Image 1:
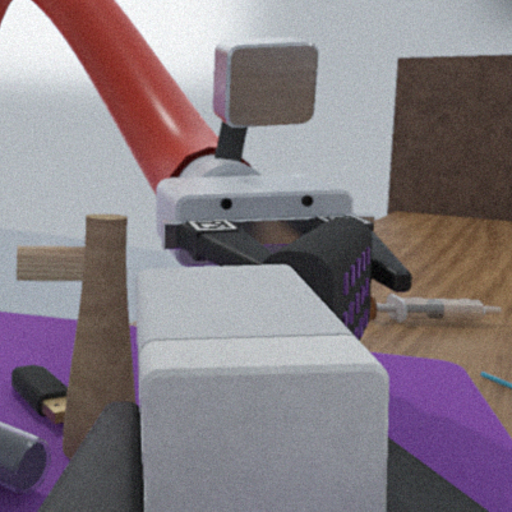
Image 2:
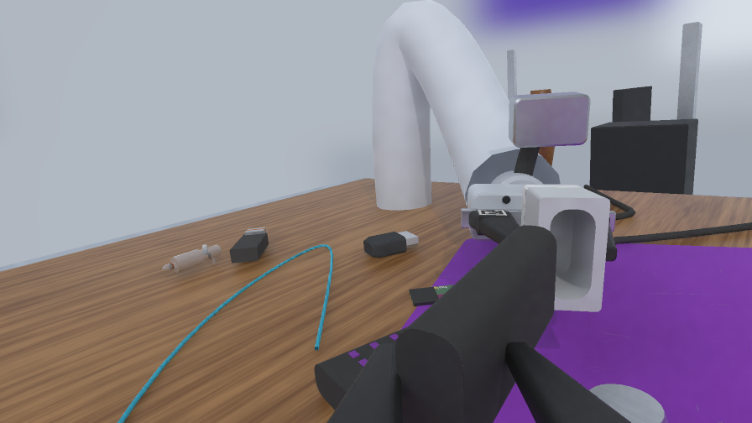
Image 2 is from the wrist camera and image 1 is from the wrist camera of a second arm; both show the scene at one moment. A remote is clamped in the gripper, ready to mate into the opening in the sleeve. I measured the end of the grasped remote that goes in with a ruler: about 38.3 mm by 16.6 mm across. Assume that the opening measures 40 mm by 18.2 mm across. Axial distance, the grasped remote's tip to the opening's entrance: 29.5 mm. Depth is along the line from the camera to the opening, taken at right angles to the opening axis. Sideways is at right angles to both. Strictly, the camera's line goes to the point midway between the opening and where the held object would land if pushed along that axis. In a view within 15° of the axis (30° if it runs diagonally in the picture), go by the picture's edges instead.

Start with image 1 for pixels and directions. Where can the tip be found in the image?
(293, 336)

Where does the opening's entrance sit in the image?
(216, 400)

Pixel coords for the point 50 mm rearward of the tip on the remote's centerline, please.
(329, 293)

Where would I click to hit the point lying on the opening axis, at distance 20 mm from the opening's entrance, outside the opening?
(204, 356)

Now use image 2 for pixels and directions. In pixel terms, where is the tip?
(532, 275)

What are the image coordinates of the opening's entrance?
(570, 255)

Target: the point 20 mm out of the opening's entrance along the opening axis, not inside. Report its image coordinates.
(584, 269)

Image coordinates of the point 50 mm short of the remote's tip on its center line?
(482, 339)

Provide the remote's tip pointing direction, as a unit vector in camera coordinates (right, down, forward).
[0.56, -0.25, 0.79]

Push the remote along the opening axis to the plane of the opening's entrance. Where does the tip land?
(519, 253)

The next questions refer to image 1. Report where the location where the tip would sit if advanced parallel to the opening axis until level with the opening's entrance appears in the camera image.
(334, 395)

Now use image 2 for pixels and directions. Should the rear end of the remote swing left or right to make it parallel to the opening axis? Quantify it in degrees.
right, 25°

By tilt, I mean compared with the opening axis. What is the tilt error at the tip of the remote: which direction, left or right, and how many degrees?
Right, 25°

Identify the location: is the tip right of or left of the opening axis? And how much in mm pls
left, 21.1 mm

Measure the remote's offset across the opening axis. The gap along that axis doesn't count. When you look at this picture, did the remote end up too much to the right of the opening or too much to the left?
left

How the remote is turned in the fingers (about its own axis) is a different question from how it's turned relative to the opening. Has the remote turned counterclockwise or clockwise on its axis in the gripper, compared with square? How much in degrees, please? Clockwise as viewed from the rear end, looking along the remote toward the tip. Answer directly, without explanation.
counterclockwise, 2°

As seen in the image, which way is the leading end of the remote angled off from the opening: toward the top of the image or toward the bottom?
top

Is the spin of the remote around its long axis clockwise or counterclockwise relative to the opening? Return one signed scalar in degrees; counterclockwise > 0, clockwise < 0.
1

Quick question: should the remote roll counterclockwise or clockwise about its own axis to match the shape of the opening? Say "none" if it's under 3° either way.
none

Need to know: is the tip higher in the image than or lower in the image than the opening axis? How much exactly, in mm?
0.0 mm
